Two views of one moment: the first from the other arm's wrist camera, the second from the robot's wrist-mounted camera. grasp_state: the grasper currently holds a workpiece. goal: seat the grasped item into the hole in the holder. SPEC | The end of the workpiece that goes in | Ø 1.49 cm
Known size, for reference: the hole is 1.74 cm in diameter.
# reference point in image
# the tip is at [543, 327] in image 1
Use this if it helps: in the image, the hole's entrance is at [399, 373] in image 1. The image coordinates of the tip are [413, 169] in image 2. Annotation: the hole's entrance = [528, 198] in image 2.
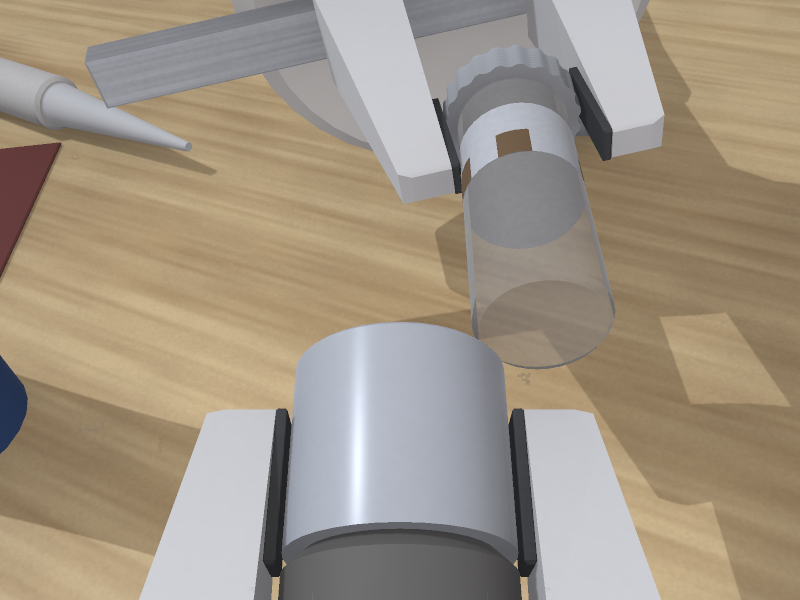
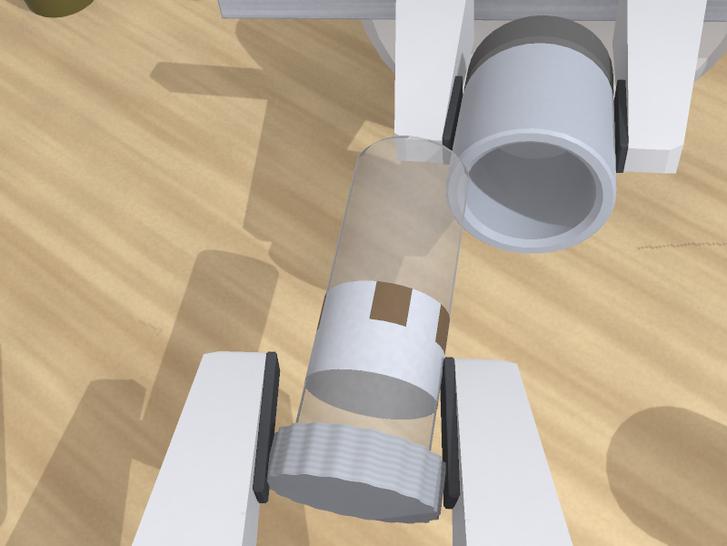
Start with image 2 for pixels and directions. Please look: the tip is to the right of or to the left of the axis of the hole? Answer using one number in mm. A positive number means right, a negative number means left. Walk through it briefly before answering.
Tip at [413, 169], hole at [528, 198]
Gap along the axis ≈ 2.3 mm
Pushed straight in, it lands at [415, 158]
Its miss has a component of 117.4 px left
Scale that way ≈ 7.58 px/mm
Offset = 117.4 / 7.58 = 15.5 mm
So: -15.5
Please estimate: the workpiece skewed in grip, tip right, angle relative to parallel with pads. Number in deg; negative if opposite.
9
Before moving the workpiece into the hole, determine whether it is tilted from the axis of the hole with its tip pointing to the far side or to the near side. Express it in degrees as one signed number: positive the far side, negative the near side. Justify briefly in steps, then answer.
Tip at [413, 169]
30 mm back along its center line: [372, 385]
If it were straight, that would be at [368, 356]
The difference has a component of 33.4 px to the far side
At about 5.15 px/mm, that's 33.4 / 5.15 = 6.5 mm
Its rear end leans asin(6.5 / 30) = 13° that way, so its tip points to the near side
So: -13
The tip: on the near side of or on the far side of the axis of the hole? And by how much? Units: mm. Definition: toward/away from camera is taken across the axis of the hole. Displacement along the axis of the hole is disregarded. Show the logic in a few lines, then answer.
Image 2: tip at [413, 169], hole at [528, 198]
Image 1: tip at [543, 327], hole at [399, 373]
Let g be the gap along the axis, d the offset away from image 2's camera, and s the offset to the right in image 2
s ≈ -15.5 mm
In image 2 it looks -2.8 mm out along the axis: 0.67 g + 0.73 d + 0.08 s = -2.8
In image 1 it looks 4.8 mm out along the axis: 0.89 g - 0.46 d - 0.05 s = 4.8
Solving: g = 2.3 mm, d = -4.3 mm
So: 4.3 mm to the near side
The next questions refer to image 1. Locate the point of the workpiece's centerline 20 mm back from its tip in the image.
[524, 206]
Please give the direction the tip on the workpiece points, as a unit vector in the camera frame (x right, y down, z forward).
[-0.01, 0.70, -0.71]
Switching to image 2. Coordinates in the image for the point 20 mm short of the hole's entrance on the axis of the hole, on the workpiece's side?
[518, 314]
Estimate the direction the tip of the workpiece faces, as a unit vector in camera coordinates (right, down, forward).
[0.18, -0.87, 0.47]
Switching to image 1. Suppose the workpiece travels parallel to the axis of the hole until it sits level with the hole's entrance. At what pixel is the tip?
[546, 346]
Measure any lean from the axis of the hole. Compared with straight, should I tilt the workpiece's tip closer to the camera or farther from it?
Farther from the camera.
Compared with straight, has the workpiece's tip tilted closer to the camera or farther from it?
Closer to the camera.
